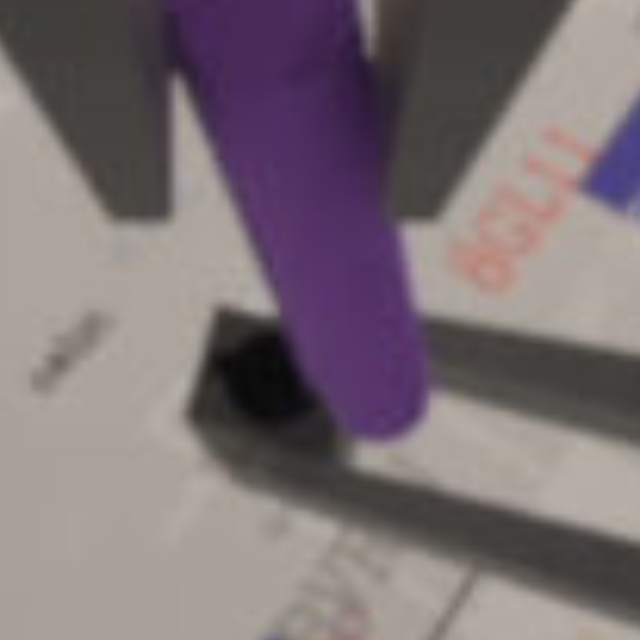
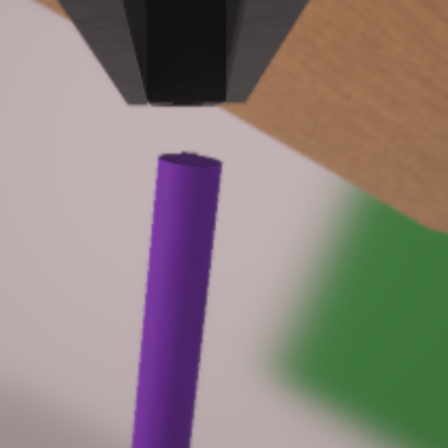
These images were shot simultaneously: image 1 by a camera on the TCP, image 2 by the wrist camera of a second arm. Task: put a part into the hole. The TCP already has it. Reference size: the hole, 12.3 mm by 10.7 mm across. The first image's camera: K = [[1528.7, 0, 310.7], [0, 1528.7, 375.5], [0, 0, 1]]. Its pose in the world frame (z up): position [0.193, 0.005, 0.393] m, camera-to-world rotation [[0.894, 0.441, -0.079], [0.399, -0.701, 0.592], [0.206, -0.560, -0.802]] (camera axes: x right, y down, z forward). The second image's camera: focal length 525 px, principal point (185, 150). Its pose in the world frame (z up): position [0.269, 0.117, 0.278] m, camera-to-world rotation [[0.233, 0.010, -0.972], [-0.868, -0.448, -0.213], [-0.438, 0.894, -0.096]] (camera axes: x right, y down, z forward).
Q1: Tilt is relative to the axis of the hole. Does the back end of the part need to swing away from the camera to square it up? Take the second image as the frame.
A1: No

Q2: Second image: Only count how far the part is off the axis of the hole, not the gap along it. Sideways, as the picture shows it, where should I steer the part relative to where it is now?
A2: Further left

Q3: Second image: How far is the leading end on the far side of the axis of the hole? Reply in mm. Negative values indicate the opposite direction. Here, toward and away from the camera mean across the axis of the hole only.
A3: -11.7

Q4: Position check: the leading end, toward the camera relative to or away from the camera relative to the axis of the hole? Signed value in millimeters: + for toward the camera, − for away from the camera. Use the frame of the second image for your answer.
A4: 11.7

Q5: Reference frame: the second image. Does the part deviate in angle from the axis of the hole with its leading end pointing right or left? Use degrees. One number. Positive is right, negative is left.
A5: 6

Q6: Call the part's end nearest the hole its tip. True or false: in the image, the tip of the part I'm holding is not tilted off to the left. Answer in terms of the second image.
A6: True
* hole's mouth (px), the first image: (272, 378)
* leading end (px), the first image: (379, 394)
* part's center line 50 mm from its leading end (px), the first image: (317, 178)
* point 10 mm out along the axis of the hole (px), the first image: (267, 360)
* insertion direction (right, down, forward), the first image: [0.03, 0.19, 0.98]
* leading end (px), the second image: (190, 159)
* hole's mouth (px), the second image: (185, 105)
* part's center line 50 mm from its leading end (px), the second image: (161, 437)
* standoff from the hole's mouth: 9.2 mm
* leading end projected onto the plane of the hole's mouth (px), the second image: (190, 101)
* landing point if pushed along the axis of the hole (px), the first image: (377, 409)

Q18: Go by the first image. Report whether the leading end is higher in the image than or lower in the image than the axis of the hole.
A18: lower

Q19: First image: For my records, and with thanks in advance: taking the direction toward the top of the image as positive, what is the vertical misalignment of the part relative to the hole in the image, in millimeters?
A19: -3.4 mm

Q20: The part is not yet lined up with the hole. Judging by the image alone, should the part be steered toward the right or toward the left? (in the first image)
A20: Toward the left

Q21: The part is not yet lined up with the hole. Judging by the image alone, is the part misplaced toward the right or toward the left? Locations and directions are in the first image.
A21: Toward the right
